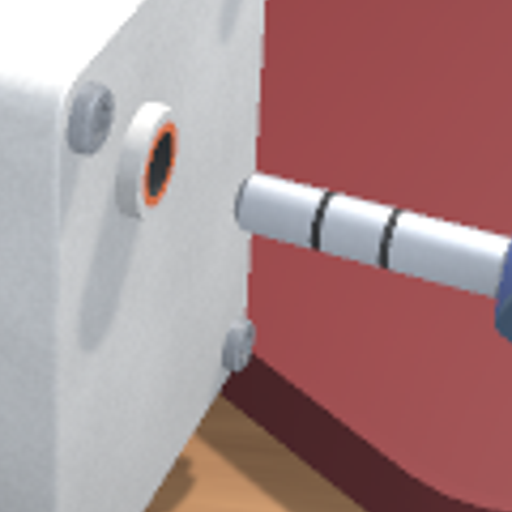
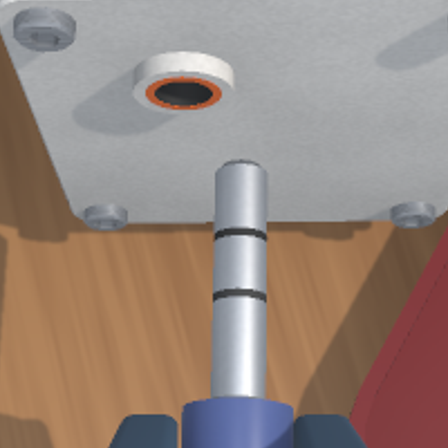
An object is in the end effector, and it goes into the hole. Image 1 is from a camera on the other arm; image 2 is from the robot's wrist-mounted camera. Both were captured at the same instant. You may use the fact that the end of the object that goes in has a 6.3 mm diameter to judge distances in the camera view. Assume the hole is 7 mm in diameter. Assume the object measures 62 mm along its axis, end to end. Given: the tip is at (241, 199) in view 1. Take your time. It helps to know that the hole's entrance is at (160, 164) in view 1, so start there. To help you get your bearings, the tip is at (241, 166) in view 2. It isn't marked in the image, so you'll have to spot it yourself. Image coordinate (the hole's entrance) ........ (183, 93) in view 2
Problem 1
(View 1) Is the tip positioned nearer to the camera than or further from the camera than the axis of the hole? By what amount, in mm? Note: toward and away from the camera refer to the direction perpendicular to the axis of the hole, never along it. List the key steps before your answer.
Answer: View 1: tip at (241, 199), hole at (160, 164)
View 2: tip at (241, 166), hole at (183, 93)
Let g be the gap along the axis, d the offset away from view 1's camera, and s the offset downward in view 1
s ≈ 1.5 mm
In view 1 it looks 9.3 mm out along the axis: 0.95 g + 0.31 d = 9.3
In view 2 it looks 7.2 mm across the axis (right is positive): 0.85 d - 0.53 s = 7.2
Solving: g = 6.7 mm, d = 9.4 mm
=> 9.4 mm further
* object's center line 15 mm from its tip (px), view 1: (374, 234)
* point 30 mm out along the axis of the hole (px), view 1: (439, 234)
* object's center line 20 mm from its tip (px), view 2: (239, 324)
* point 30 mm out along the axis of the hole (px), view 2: (180, 338)
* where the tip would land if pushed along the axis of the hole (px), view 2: (241, 116)
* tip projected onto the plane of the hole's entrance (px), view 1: (182, 184)
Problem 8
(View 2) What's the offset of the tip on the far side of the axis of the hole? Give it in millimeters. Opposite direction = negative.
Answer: 6.4
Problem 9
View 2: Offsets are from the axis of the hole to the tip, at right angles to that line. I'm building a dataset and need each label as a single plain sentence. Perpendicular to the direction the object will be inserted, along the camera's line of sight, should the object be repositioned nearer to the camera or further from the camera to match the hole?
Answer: It should be repositioned nearer to the camera.
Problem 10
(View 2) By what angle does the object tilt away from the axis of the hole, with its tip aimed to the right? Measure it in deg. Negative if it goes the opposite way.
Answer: 1
